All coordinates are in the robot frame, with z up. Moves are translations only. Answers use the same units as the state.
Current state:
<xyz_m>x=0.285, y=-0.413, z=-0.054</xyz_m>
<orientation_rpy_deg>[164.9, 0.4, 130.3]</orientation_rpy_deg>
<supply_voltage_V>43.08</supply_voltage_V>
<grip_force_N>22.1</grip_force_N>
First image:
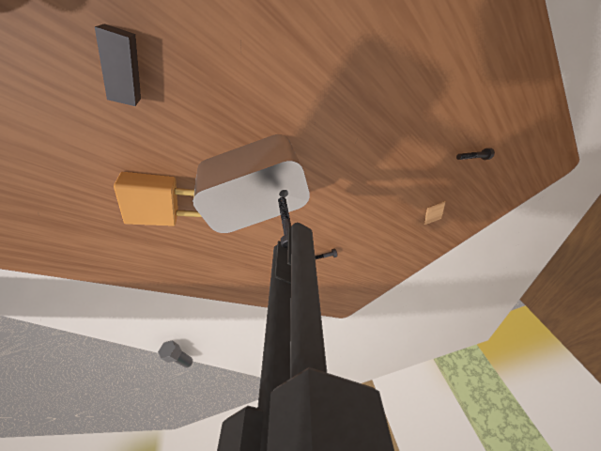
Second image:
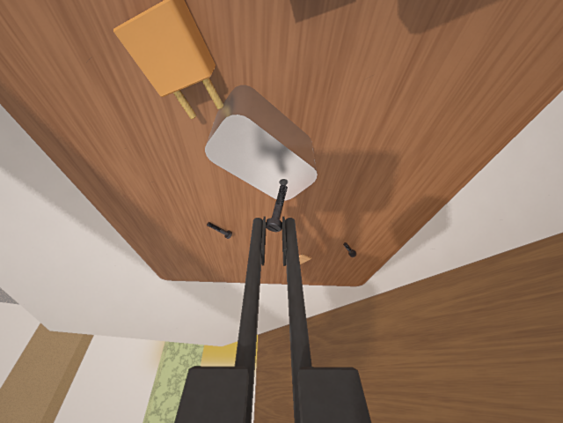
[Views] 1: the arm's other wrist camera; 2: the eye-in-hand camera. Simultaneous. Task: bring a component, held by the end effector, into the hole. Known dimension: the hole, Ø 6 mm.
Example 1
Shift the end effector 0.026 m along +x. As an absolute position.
x=0.311, y=-0.413, z=-0.054

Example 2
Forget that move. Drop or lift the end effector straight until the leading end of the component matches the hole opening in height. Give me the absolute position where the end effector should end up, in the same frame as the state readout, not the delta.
x=0.285, y=-0.413, z=-0.061

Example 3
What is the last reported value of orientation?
[164.9, 0.4, 130.3]
